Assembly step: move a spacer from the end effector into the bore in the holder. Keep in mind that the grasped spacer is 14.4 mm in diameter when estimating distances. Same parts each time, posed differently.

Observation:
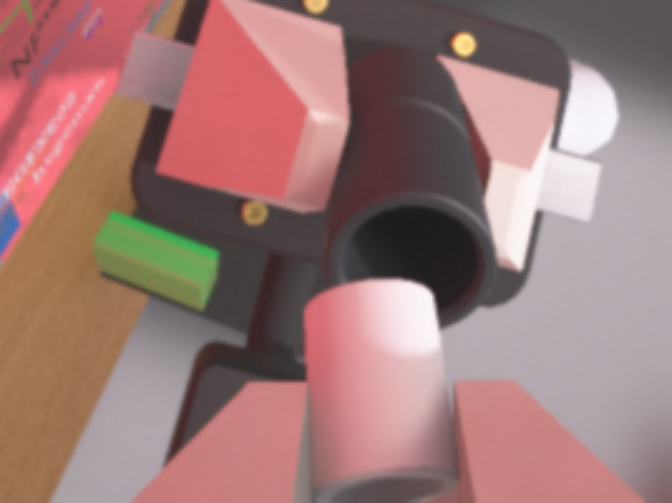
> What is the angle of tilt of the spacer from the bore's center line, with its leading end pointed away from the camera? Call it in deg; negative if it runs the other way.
-25

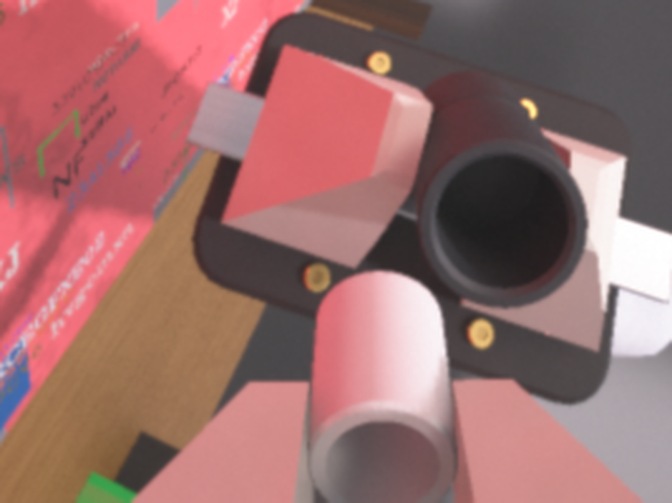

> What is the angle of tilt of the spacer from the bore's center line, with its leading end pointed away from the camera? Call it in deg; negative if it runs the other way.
-15

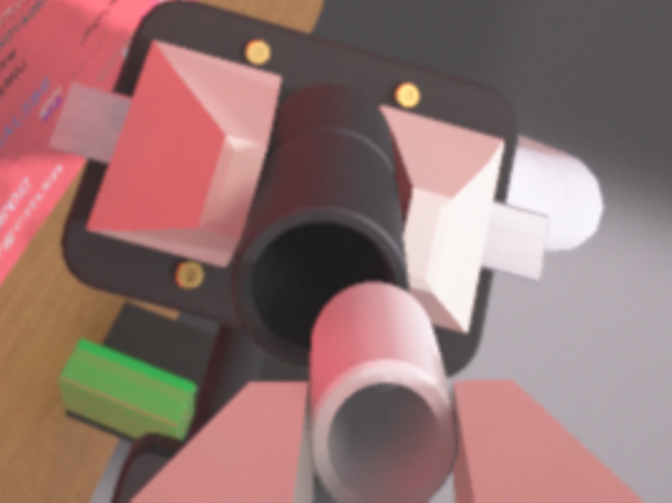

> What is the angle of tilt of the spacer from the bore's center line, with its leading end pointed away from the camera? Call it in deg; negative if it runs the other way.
12

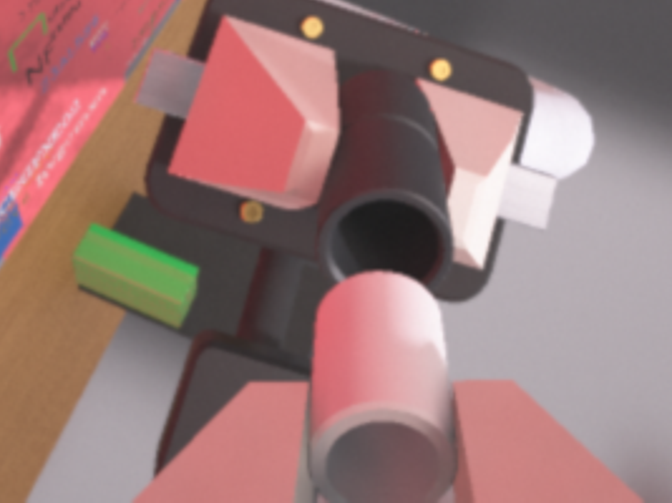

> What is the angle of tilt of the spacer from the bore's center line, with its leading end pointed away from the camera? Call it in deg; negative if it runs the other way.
0
